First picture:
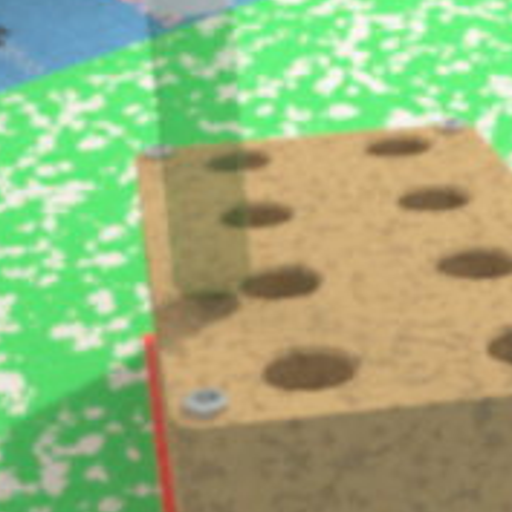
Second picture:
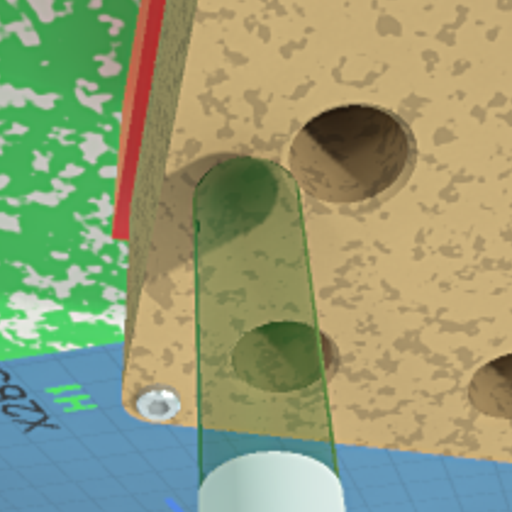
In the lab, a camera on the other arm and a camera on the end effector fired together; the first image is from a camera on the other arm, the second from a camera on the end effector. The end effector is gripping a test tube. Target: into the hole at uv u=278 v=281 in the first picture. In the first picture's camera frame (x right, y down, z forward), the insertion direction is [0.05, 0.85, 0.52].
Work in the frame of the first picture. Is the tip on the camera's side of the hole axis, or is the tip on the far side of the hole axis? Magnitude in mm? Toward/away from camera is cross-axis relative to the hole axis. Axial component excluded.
6.5 mm to the camera's side
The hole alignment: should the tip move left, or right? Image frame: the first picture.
right
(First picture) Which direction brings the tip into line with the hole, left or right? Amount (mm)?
11.2 mm right
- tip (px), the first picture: [213, 287]
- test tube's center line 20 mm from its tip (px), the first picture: [203, 172]
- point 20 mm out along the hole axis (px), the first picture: [271, 169]
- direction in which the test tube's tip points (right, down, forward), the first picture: [0.05, 0.85, 0.52]
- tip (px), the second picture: [246, 196]
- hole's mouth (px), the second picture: [348, 160]
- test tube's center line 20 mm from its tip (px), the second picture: [254, 306]
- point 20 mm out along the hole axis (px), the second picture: [370, 267]
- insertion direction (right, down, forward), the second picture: [0.02, -0.68, 0.73]
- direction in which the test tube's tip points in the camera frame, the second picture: [0.02, -0.68, 0.73]
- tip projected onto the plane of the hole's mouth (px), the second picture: [245, 184]
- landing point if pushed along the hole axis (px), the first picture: [214, 300]
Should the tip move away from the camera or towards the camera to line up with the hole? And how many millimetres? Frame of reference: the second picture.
1.2 mm towards
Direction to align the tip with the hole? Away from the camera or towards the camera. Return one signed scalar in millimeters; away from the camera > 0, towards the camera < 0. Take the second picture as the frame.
-1.2
